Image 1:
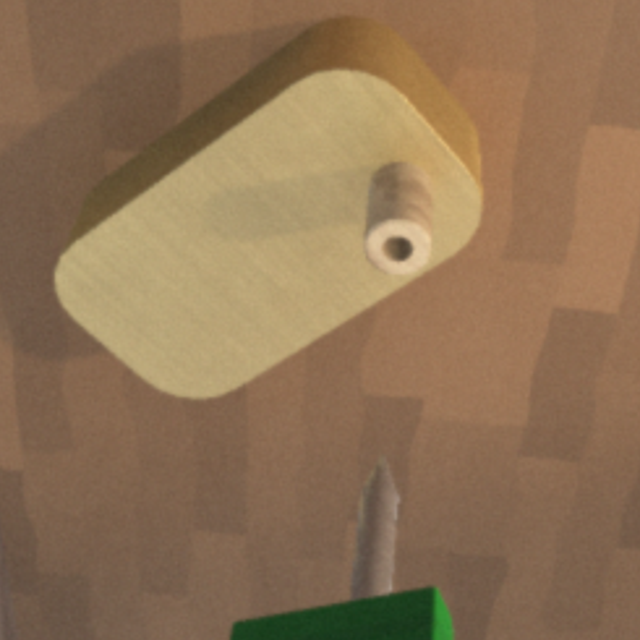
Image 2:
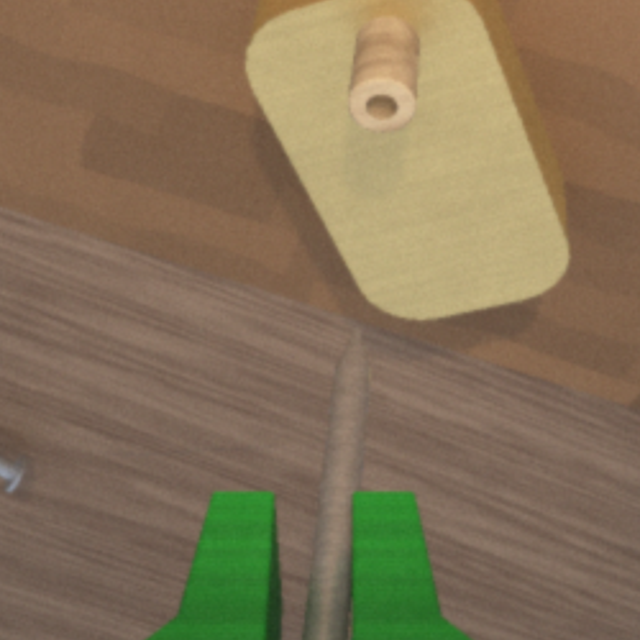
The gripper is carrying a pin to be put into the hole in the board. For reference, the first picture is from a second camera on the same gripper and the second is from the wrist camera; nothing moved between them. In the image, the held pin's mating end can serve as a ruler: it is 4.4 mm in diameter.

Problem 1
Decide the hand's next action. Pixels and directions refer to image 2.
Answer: It's lined up and straight, so slide it straight in.
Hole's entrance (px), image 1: (397, 248)
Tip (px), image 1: (382, 456)
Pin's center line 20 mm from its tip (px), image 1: (371, 586)
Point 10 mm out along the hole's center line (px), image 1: (395, 288)
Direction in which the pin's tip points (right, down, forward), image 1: [0.05, -0.59, 0.81]
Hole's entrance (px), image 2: (381, 107)
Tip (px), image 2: (357, 329)
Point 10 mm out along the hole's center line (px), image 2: (377, 149)
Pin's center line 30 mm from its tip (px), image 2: (334, 548)
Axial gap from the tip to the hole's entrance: 44.6 mm
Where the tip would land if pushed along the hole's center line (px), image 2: (378, 108)
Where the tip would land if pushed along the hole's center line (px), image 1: (394, 247)
